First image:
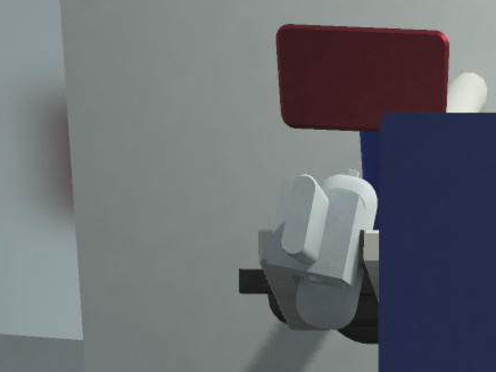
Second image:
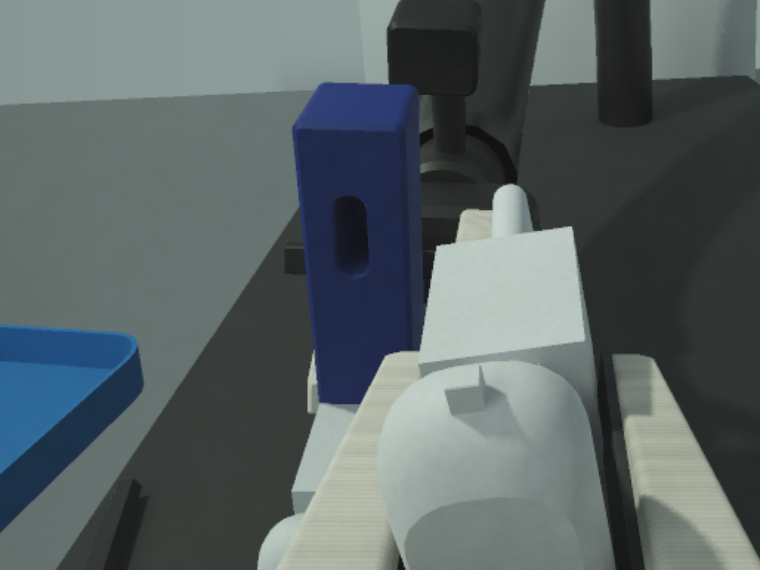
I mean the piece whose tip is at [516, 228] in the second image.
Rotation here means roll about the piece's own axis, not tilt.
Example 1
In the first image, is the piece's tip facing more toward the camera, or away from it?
Toward
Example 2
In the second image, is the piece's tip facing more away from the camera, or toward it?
Away
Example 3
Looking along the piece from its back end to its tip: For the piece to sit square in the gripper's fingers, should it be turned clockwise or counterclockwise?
Clockwise
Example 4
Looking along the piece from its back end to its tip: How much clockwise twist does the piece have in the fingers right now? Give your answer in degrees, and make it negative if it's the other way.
-11
